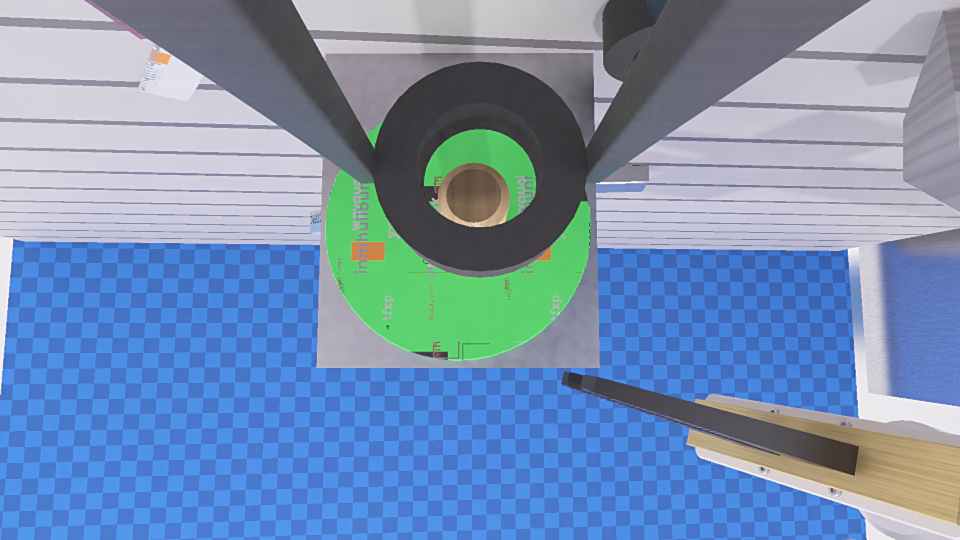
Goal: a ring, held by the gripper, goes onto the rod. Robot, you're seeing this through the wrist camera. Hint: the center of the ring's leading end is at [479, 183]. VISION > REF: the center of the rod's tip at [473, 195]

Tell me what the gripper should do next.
It's lined up and straight, so push it straight on.
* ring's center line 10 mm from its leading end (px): [479, 170]
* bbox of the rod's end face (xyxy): [446, 169, 500, 222]
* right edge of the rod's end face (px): [501, 195]
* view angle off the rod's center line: 13°

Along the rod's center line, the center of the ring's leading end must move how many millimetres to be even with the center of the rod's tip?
Unclear when looking along the axis: about 1 to 15 mm. A look from the side would settle it.
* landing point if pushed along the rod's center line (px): [480, 189]
